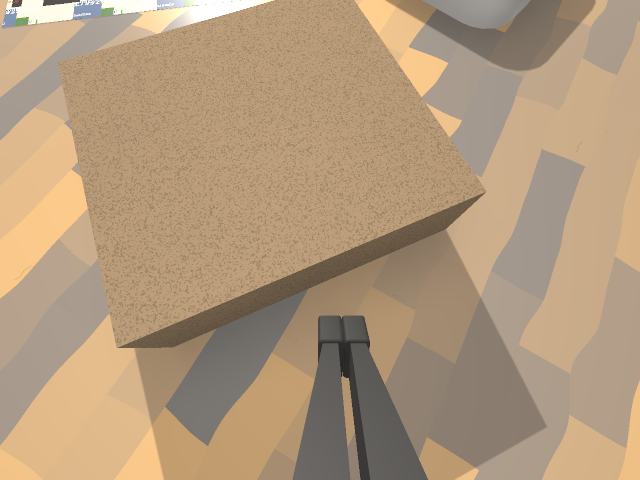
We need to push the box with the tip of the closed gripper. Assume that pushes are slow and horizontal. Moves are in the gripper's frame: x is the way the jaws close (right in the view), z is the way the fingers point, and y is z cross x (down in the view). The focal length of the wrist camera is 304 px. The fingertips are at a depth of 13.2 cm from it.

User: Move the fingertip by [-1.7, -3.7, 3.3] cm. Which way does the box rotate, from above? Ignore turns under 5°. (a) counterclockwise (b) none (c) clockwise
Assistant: b

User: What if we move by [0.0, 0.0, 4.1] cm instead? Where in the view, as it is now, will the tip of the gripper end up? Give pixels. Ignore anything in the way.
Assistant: [335, 284]

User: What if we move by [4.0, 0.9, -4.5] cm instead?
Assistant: [479, 451]

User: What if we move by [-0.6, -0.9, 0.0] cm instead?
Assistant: [326, 315]
